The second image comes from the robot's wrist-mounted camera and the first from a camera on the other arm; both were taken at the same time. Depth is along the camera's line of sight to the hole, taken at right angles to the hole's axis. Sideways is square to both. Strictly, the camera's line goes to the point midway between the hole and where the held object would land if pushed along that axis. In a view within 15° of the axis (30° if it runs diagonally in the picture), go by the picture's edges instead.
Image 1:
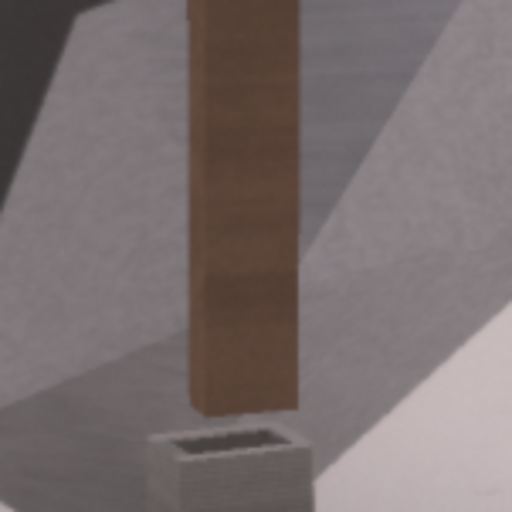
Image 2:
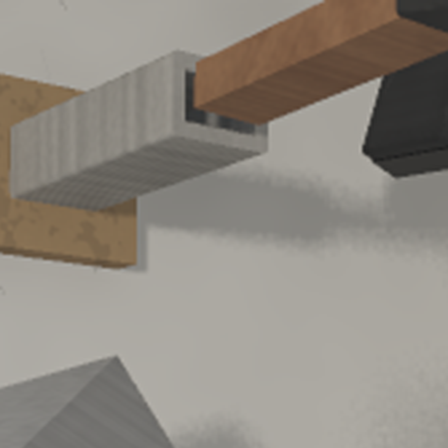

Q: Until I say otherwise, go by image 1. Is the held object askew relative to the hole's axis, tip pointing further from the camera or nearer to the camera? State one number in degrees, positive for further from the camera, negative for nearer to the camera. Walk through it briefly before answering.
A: Tip at [243, 406]
20 mm back along its center line: [243, 151]
If it were straight, that would be at [240, 151]
The difference has a component of 0.7 px nearer to the camera
At about 1.71 px/mm, that's 0.7 / 1.71 = 0.4 mm
Its rear end leans asin(0.4 / 20) = 1° that way, so its tip points further from the camera
Answer: 1

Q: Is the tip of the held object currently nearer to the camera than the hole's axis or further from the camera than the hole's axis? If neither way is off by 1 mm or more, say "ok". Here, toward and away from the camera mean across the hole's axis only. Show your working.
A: Image 1: tip at [243, 406], hole at [229, 440]
Image 2: tip at [228, 94], hole at [221, 102]
Let g be the gap along the axis, d the offset away from image 1's camera, and s the offset to the right in image 1
s ≈ 1.1 mm
In image 1 it looks 2.6 mm out along the axis: 0.96 g + 0.27 d = 2.6
In image 2 it looks 0.8 mm out along the axis: 0.65 g - 0.56 d - 0.51 s = 0.8
Solving: g = 2.6 mm, d = 0.5 mm
Answer: ok

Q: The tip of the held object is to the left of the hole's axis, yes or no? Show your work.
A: Tip at [243, 406], hole at [229, 440]
Gap along the axis ≈ 2.6 mm
Pushed straight in, it lands at [243, 438]
Its miss has a component of 14.2 px to the right
Scale that way ≈ 12.88 px/mm
Offset = 14.2 / 12.88 = 1.1 mm
Answer: No

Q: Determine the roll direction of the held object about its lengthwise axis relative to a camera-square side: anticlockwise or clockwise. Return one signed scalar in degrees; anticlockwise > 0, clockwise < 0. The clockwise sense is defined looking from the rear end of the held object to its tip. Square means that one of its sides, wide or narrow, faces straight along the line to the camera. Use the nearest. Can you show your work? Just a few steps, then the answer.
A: Across its tip, its midline runs from [197, 410] to [289, 402]
Square to the camera, that would run from [194, 406] to [292, 406]
So it's rolled about 19° anticlockwise
Answer: 19

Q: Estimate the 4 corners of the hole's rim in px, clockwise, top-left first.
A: [170, 438], [266, 427], [289, 442], [191, 454]

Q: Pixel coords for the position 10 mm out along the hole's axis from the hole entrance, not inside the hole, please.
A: [228, 313]

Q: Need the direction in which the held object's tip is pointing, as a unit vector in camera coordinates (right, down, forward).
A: [0.01, 0.99, 0.13]

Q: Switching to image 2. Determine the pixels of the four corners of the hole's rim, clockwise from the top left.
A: [187, 69], [255, 85], [255, 134], [186, 120]

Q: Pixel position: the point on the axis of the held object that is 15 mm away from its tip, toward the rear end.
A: [337, 46]

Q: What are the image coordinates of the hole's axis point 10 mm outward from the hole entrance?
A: [290, 75]

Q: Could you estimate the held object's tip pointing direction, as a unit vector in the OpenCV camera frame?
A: [-0.57, -0.01, 0.82]

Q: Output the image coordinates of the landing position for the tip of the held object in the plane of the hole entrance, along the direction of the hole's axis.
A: [211, 101]
